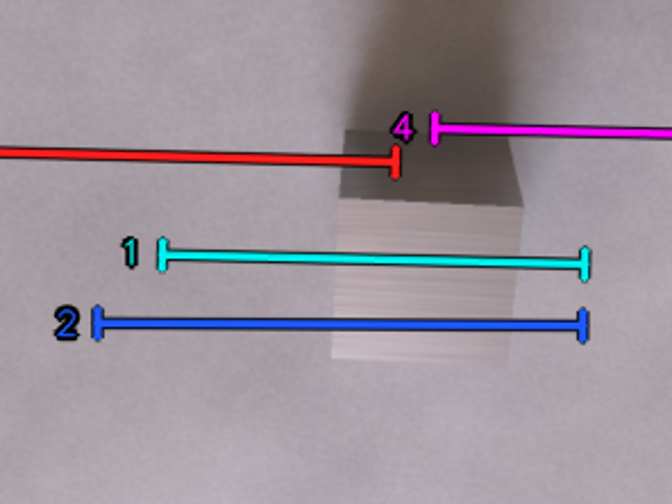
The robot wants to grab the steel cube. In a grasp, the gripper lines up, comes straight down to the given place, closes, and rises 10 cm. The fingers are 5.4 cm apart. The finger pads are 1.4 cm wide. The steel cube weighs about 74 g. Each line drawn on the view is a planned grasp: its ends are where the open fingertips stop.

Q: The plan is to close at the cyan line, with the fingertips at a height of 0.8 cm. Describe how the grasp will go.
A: It's held firmly, and lifts cleanly.
